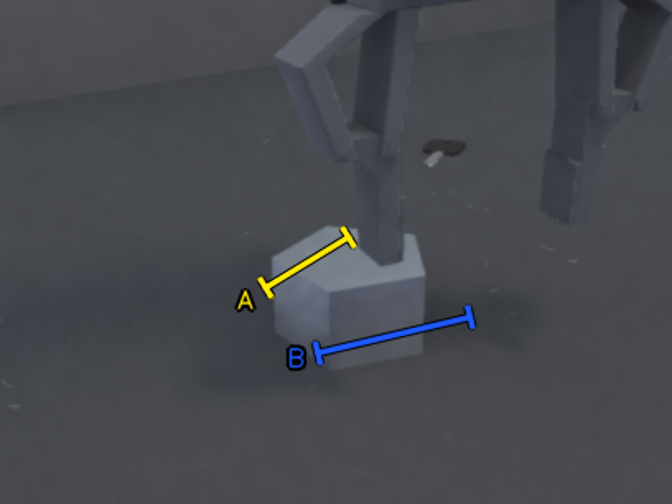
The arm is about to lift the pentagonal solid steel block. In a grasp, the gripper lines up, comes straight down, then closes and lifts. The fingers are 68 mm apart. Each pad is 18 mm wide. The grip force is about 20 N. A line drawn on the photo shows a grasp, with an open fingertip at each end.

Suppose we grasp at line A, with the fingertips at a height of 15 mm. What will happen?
The fingers miss it, and close on air.
